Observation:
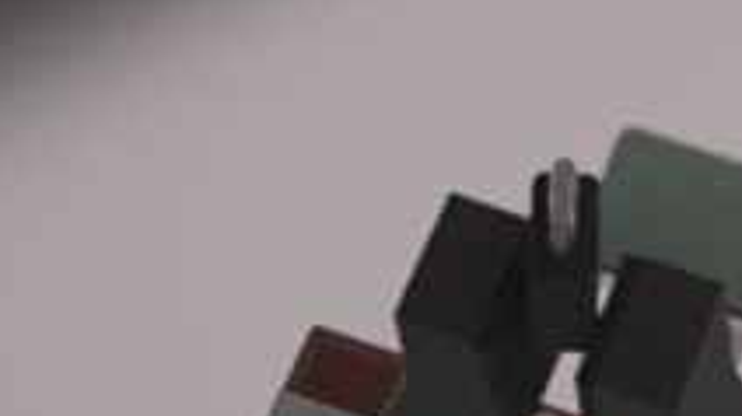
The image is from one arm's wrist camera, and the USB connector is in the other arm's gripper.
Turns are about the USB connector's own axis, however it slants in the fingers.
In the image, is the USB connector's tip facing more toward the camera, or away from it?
toward
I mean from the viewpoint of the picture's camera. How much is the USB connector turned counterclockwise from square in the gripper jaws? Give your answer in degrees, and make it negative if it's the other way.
19
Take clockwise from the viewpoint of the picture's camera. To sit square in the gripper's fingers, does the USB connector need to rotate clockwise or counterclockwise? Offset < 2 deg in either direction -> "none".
clockwise
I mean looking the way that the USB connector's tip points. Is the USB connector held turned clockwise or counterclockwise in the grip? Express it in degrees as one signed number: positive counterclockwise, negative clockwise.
-19
